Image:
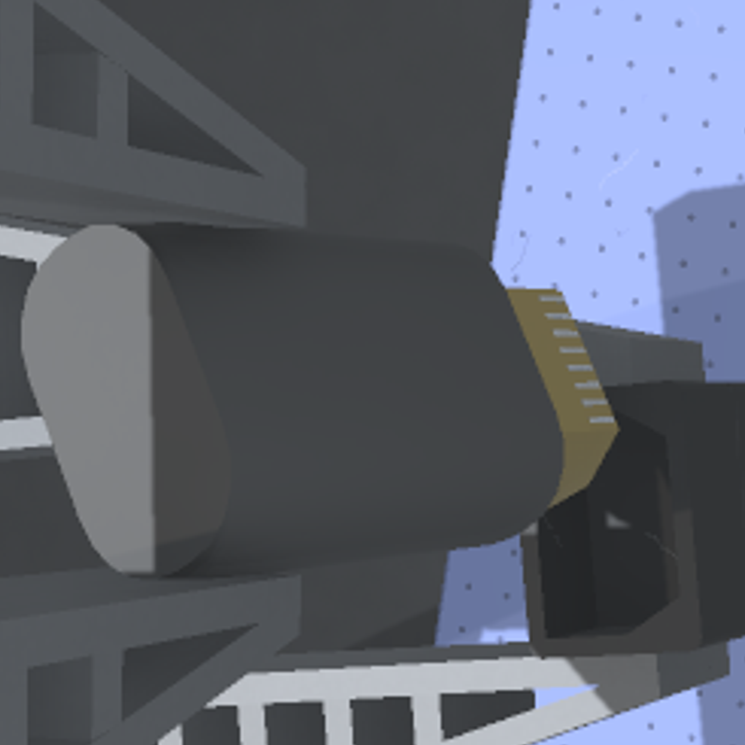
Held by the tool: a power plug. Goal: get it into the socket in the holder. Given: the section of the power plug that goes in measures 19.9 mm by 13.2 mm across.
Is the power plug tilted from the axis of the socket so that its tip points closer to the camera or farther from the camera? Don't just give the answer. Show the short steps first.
If it were straight, the power plug would be seen about 30° from end-on
It's seen about 38° from end-on
Its back end leans 38 - 30 = 8° farther from the camera, so its tip points closer to the camera
Final answer: closer
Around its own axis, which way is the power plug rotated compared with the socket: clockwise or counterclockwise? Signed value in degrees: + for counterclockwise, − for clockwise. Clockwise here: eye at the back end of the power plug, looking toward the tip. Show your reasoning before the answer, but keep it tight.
Across its tip, its midline runs from [498, 294] to [579, 491]
Matched to the socket, that would run from [529, 282] to [548, 501]
So it's rolled about 21° counterclockwise
Final answer: 21
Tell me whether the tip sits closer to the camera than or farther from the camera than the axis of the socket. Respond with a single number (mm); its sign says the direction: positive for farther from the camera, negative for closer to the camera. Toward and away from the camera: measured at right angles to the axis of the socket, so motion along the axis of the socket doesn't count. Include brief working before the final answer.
Tip at [538, 392], socket at [603, 521]
Gap along the axis ≈ 1.9 mm
Pushed straight in, it lands at [549, 392]
Its miss has a component of 46.9 px farther from the camera
Scale that way ≈ 9.68 px/mm
Offset = 46.9 / 9.68 = 4.8 mm
Final answer: 4.8
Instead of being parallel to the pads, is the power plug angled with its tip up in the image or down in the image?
up
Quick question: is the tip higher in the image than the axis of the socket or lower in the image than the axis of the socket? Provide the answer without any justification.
higher
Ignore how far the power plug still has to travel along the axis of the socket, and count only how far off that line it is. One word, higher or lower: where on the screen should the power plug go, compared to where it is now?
lower
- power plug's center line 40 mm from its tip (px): [202, 399]
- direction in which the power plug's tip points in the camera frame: [0.48, -0.04, 0.88]
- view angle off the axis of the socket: 29°
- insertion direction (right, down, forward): [0.36, -0.03, 0.93]
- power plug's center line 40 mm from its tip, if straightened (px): [257, 391]
